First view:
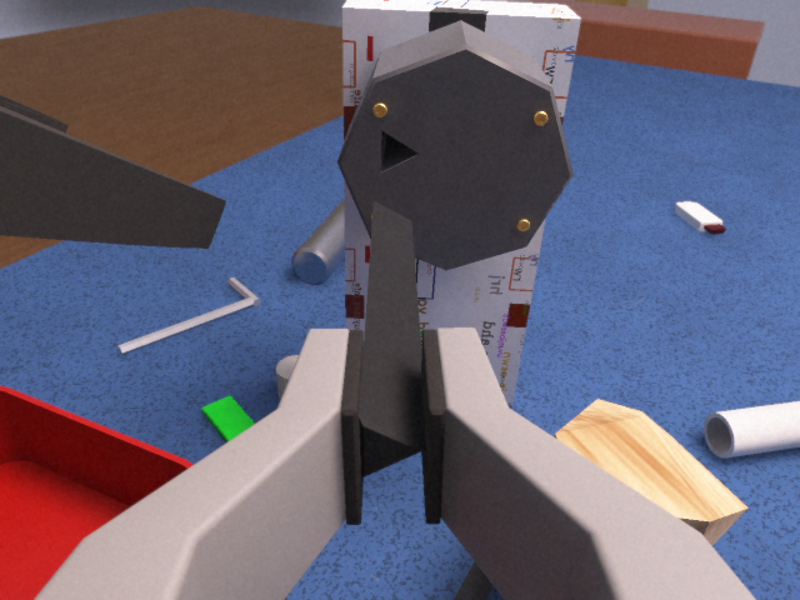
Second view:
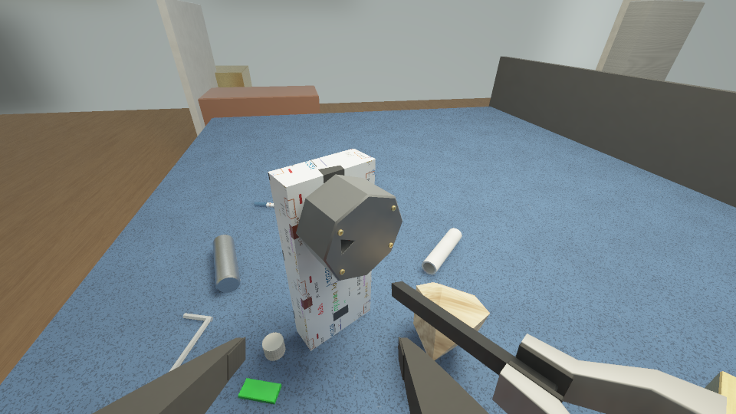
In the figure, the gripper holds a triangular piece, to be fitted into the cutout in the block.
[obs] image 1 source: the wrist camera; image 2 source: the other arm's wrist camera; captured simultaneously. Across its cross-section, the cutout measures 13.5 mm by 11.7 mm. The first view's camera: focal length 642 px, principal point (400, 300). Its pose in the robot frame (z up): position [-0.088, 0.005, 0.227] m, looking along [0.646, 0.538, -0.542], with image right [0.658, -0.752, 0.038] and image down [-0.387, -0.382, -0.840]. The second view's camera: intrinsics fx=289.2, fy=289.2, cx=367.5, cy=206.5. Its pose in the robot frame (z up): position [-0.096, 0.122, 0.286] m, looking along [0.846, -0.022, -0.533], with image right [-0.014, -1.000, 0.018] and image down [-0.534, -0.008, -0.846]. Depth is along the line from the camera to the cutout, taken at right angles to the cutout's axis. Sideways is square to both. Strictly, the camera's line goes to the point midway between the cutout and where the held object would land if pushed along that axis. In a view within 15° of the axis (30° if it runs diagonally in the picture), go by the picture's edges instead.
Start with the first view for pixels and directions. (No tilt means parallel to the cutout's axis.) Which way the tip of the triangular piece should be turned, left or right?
It should be turned to the right.
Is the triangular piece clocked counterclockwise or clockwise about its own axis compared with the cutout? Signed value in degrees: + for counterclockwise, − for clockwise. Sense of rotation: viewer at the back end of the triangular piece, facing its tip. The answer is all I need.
+2
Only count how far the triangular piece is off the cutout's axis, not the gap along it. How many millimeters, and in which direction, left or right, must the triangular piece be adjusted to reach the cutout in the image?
0.6 mm, left
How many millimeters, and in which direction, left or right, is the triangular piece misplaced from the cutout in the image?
0.6 mm, right
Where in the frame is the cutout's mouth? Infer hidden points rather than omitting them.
(393, 152)
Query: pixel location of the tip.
(386, 220)
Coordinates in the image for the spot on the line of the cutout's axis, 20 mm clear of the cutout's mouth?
(390, 177)
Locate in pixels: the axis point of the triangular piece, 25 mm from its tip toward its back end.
(385, 262)
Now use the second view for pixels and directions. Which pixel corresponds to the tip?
(394, 286)
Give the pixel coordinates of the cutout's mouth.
(346, 245)
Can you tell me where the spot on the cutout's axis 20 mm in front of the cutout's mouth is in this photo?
(364, 260)
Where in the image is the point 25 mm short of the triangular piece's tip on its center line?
(429, 310)
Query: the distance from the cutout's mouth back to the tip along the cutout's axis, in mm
47.6 mm
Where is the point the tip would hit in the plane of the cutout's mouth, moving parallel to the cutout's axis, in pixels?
(346, 245)
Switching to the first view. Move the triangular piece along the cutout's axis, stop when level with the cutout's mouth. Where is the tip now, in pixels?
(395, 154)
